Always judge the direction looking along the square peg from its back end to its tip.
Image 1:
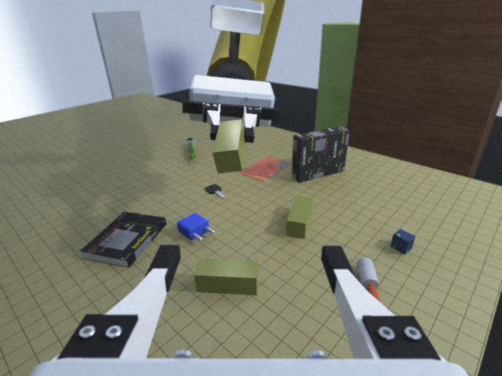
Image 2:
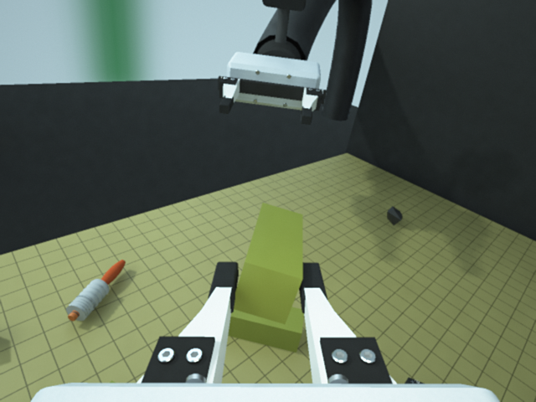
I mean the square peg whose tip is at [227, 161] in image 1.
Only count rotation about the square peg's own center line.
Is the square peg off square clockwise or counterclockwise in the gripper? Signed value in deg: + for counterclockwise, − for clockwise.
-15
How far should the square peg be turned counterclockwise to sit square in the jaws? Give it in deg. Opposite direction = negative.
+15
